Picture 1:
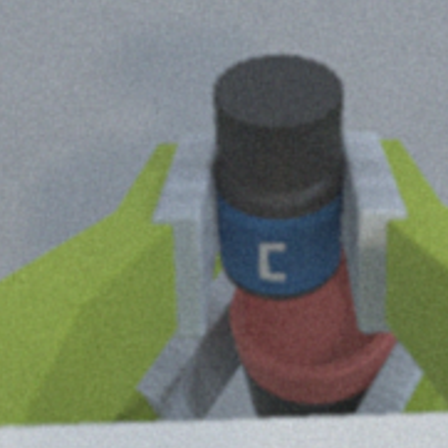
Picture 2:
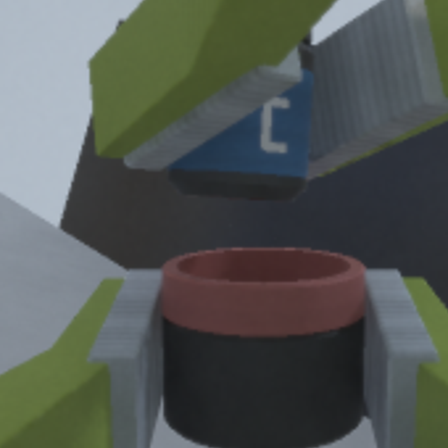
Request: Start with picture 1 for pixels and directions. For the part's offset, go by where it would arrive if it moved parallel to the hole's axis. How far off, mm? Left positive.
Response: 4.8 mm
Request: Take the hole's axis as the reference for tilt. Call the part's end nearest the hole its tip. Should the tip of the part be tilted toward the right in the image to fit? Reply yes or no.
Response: yes
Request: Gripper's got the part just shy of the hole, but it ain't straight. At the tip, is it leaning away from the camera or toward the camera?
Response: Toward
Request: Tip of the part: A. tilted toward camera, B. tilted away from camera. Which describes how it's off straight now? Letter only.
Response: A
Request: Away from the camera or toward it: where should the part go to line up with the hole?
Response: Toward it
